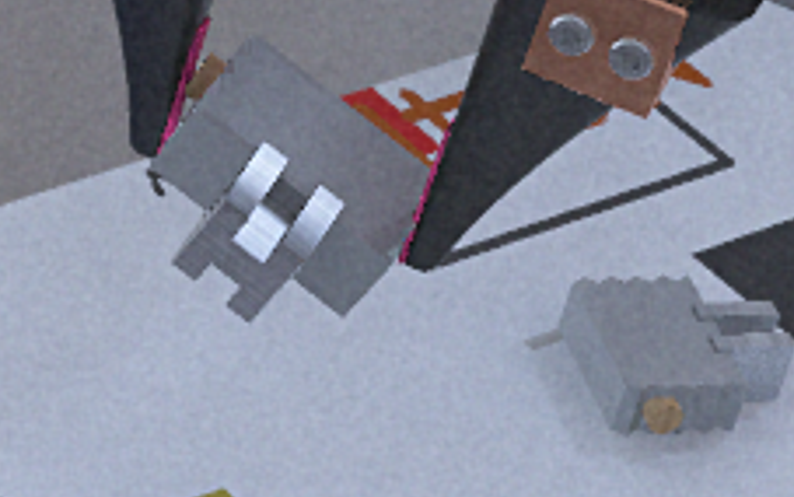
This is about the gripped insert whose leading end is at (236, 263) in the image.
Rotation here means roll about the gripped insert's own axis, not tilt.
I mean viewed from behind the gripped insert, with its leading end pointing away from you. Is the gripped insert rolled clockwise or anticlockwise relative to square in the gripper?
Anticlockwise
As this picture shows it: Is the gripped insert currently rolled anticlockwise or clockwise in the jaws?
Clockwise
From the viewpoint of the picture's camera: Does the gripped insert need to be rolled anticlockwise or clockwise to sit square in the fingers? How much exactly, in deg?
19 degrees anticlockwise
